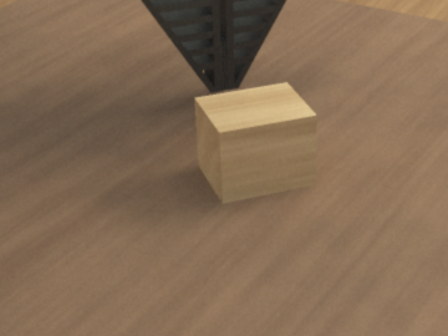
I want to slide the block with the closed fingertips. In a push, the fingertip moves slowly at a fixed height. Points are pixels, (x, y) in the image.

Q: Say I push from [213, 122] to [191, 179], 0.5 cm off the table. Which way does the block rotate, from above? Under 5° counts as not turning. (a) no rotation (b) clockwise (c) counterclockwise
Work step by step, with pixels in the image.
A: In the image, it goes mostly down.
The center of mass is at [255, 141]. Projected to the push's height, it's at [256, 161].
The push's line passes left of the center of mass.
Pushing down, left of the center of mass, turns it counterclockwise.
Answer: c
